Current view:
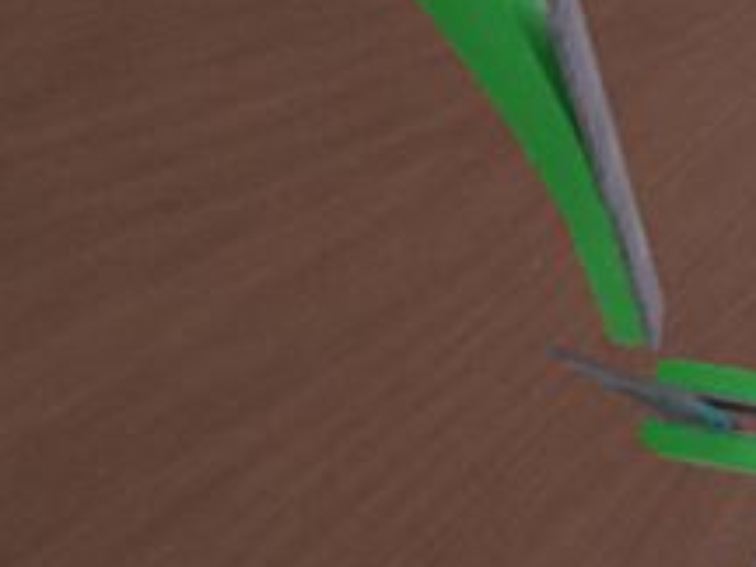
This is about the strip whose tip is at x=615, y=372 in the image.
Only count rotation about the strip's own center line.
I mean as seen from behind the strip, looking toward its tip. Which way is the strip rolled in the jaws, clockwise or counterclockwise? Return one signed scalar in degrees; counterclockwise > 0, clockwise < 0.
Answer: 12.2

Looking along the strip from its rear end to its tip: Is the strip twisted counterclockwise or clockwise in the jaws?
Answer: counterclockwise

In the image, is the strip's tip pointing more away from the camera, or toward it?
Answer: toward

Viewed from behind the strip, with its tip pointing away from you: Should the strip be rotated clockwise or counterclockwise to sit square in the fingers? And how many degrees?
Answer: clockwise, 12.2°
